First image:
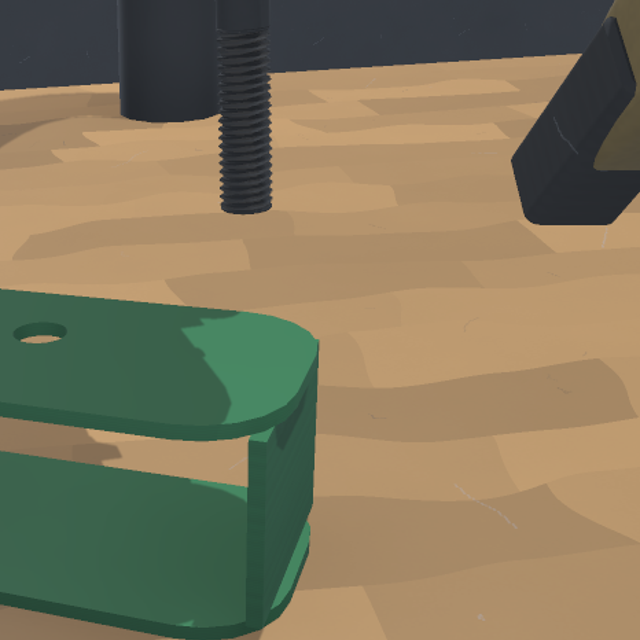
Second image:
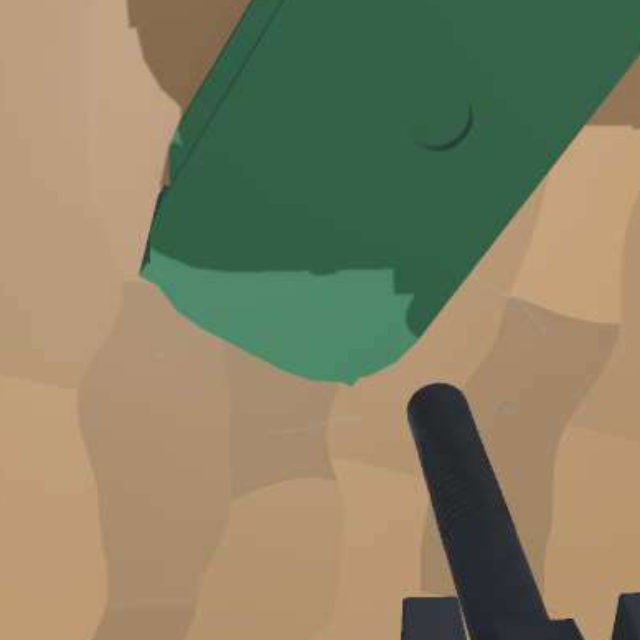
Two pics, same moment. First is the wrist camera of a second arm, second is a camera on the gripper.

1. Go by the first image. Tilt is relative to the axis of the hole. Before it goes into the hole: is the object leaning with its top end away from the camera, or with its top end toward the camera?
away
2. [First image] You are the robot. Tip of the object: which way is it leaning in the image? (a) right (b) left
a
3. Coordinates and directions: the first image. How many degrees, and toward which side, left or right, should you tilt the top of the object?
2 degrees, right
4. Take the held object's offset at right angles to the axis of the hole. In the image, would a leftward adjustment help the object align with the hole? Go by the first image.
Yes
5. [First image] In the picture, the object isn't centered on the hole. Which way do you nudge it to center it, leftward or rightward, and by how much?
Leftward, 39.8 mm
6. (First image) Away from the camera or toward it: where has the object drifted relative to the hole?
Away from it
